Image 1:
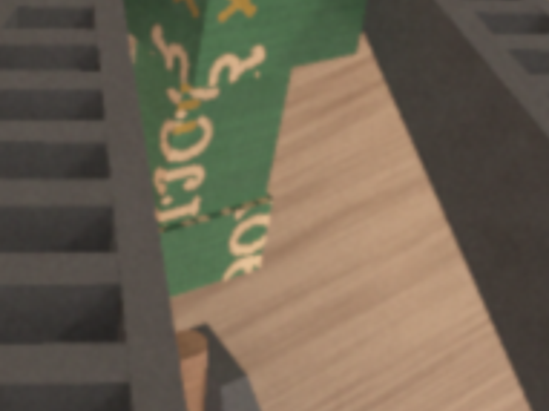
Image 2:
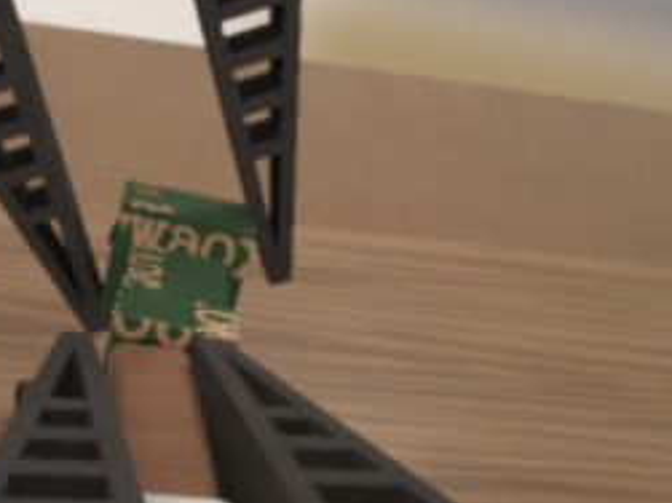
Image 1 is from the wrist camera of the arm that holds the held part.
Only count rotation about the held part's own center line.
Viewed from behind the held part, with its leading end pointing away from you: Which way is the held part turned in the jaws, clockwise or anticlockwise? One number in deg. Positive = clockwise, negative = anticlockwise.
-28.1
